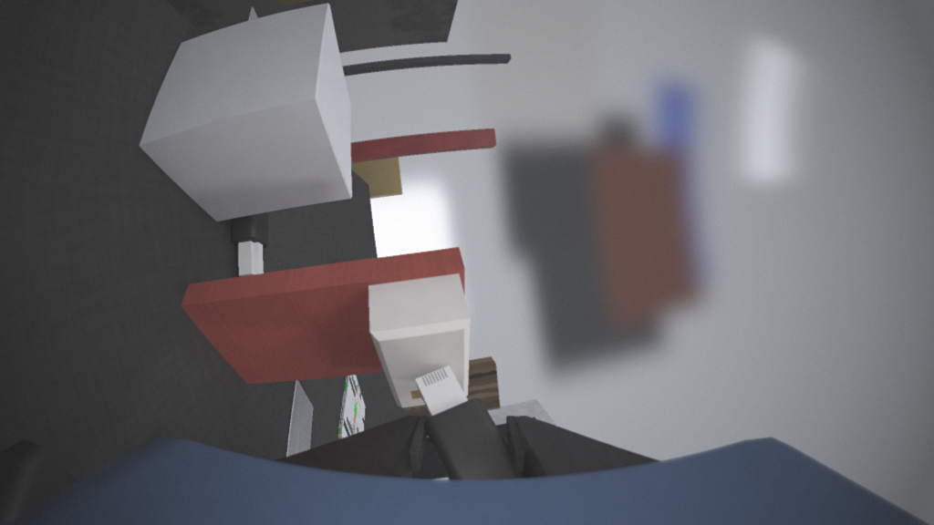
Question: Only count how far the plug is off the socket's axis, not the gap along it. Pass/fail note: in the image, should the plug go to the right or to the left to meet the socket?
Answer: To the left
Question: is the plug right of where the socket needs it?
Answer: yes
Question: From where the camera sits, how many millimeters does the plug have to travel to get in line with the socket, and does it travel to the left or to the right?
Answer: 2.5 mm, to the left
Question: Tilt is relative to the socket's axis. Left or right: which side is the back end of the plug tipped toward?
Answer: Right
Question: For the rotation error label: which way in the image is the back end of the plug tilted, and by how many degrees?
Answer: Right, 15°
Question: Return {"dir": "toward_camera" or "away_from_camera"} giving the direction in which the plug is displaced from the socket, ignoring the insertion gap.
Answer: {"dir": "toward_camera"}
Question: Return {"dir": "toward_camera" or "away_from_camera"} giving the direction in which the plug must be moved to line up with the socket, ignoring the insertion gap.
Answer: {"dir": "away_from_camera"}
